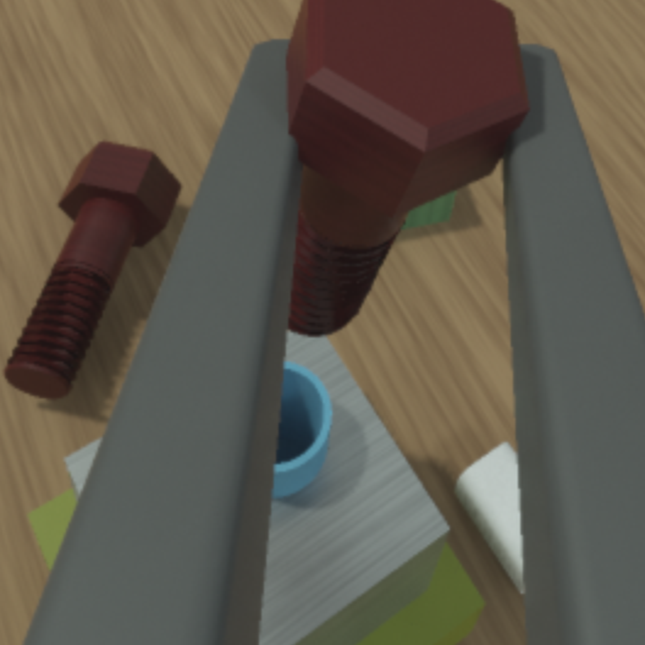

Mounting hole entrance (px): (276, 414)
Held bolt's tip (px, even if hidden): (311, 288)
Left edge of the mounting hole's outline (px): (227, 413)
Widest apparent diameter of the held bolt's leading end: 97 px
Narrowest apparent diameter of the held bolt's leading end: 89 px
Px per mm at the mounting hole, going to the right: 5.7
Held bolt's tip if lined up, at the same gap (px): (282, 289)
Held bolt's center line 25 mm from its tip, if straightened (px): (319, 191)
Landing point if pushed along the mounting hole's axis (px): (300, 413)
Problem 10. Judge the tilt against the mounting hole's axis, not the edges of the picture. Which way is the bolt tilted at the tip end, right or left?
Left
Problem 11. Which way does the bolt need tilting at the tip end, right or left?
Right
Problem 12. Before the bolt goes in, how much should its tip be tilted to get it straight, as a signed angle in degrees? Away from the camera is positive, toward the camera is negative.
-1.8°
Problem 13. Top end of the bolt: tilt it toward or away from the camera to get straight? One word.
away
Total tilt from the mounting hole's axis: 9.5 degrees
